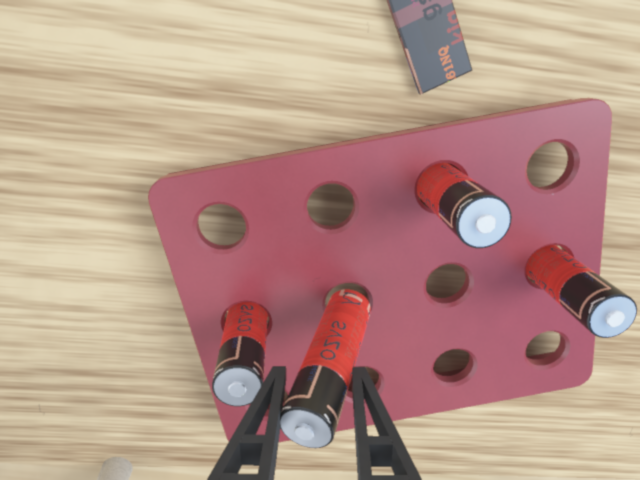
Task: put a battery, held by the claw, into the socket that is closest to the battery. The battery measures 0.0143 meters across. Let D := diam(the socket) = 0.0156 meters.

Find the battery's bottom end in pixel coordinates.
x=349, y=306

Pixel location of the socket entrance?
x=347, y=304

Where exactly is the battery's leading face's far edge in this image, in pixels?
x=354, y=323

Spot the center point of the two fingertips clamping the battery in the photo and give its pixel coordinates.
x=318, y=372

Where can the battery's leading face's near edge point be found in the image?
x=344, y=288

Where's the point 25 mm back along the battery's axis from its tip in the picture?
x=331, y=358

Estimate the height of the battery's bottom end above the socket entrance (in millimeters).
4.8

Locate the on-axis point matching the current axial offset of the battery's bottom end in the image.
x=349, y=311

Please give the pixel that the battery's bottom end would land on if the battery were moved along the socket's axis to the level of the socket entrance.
x=348, y=299

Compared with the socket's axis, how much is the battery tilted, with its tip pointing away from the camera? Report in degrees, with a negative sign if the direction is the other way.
-2.6

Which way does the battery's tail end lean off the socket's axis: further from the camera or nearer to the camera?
Further

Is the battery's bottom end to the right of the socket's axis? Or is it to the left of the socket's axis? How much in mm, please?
0.5 mm right

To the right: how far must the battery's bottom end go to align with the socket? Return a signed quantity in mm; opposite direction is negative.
-0.5

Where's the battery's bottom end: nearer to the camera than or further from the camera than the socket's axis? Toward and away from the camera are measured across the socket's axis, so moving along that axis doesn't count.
Nearer

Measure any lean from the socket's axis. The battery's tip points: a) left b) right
b

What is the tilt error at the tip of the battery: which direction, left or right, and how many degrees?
Right, 21.2°
